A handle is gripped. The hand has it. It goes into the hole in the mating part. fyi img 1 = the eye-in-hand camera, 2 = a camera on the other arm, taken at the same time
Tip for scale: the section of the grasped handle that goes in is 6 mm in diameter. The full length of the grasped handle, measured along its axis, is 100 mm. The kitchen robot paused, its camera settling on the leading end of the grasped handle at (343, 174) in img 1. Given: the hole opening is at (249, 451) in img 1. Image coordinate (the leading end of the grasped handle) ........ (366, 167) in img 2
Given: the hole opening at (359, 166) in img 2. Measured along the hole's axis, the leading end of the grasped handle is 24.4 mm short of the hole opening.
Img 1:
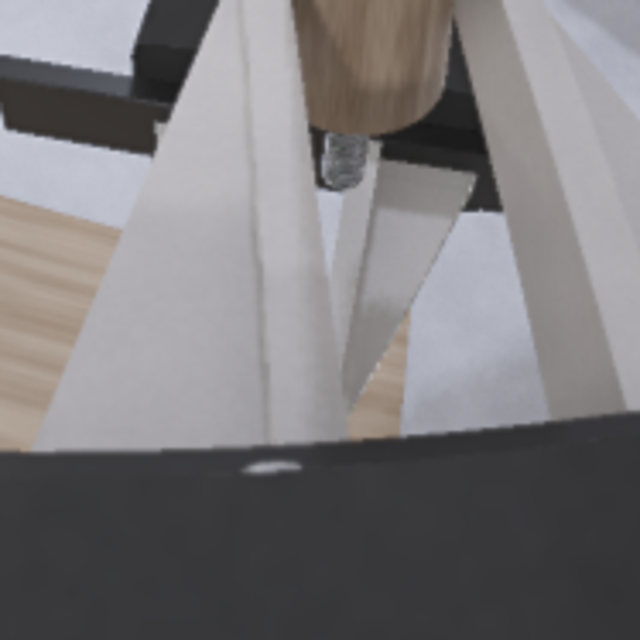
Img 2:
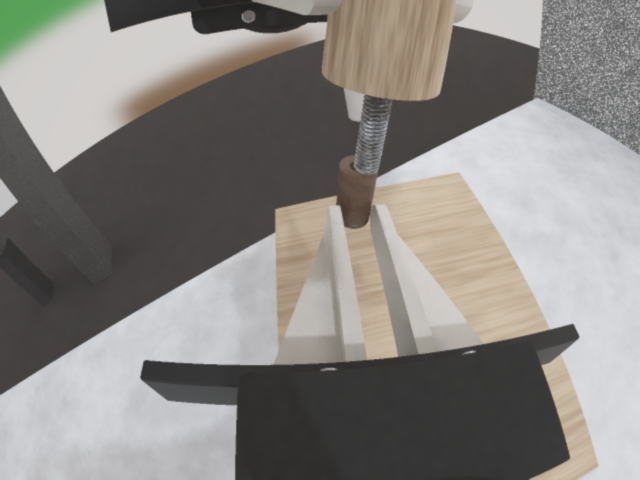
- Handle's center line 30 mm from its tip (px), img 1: (359, 23)
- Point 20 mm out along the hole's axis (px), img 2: (365, 117)
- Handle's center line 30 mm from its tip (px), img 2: (387, 40)
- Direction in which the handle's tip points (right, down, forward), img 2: [-0.05, 0.65, 0.76]
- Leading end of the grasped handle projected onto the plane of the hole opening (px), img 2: (355, 236)
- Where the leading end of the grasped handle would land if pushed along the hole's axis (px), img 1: (328, 267)
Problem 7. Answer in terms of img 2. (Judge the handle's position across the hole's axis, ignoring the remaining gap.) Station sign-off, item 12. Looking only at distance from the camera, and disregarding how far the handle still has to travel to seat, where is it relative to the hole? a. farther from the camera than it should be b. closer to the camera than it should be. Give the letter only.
b
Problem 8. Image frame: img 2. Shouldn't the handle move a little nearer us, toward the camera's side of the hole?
No
